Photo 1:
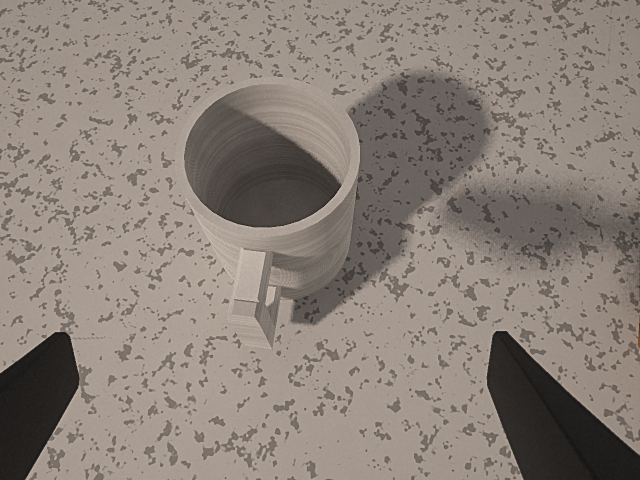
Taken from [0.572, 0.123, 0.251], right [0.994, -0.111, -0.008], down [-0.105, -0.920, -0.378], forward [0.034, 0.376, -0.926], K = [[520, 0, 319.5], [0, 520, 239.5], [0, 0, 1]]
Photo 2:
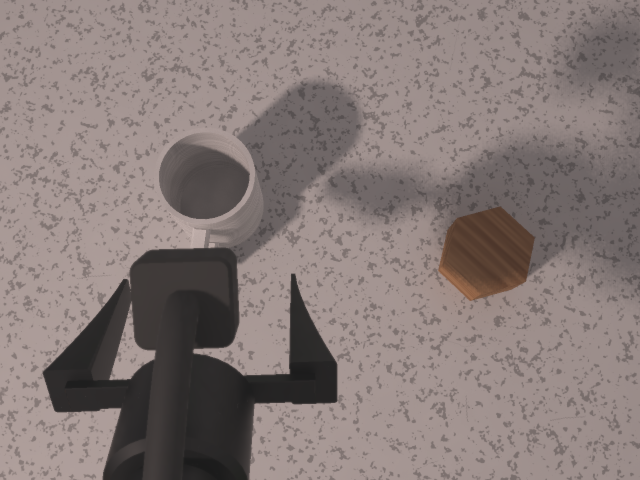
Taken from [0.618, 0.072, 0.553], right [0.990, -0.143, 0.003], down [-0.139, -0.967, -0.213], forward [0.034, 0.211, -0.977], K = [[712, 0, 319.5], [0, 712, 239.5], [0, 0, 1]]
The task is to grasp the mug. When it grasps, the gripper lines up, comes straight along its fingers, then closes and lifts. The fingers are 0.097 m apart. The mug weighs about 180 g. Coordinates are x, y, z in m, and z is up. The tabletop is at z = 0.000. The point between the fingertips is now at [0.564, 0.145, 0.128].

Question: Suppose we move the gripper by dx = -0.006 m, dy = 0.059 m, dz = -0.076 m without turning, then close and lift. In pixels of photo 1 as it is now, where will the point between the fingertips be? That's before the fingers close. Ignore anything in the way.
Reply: [270, 246]

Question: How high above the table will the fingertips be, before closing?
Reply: 0.052 m

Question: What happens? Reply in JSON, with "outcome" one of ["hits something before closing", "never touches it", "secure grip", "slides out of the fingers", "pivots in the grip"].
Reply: {"outcome": "secure grip"}

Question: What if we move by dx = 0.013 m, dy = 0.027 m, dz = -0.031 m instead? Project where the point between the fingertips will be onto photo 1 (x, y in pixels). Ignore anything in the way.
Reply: [324, 282]

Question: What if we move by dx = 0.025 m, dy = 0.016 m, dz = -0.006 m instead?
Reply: [373, 288]
